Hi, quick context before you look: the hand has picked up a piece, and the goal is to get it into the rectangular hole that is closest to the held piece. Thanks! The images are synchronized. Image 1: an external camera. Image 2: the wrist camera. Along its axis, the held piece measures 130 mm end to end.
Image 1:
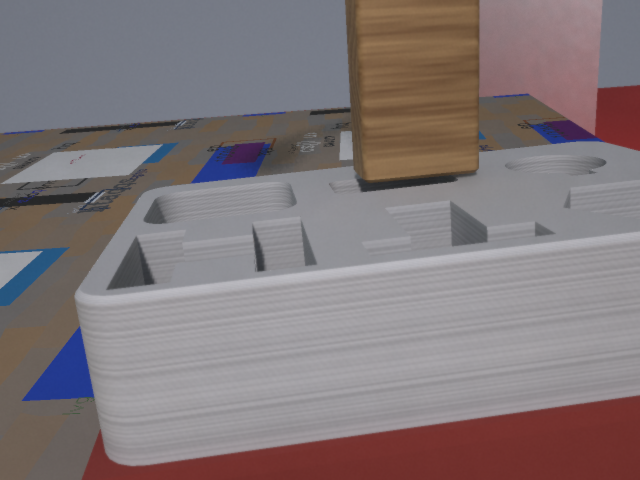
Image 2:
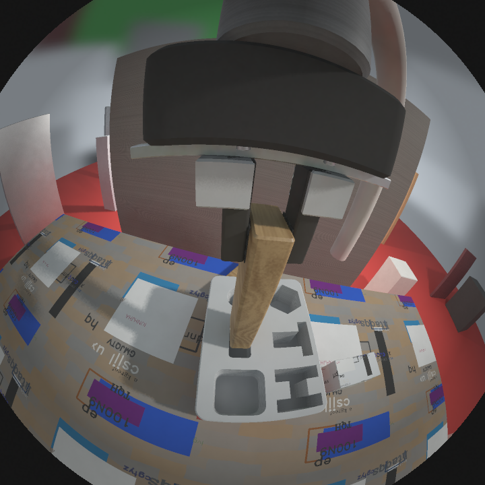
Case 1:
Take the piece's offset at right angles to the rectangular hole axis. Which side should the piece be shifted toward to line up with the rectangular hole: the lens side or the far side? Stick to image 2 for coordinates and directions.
the lens side
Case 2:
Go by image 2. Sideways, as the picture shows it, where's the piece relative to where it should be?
Too far left
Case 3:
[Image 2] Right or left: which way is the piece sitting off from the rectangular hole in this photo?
left
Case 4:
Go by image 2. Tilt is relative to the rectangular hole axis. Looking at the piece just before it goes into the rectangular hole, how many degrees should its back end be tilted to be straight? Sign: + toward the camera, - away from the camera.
+2°
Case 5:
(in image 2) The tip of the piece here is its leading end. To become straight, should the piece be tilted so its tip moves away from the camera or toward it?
It should be tilted so its tip moves away from the camera.
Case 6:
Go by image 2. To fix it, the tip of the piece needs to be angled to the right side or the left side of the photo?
It needs to be angled to the right side.
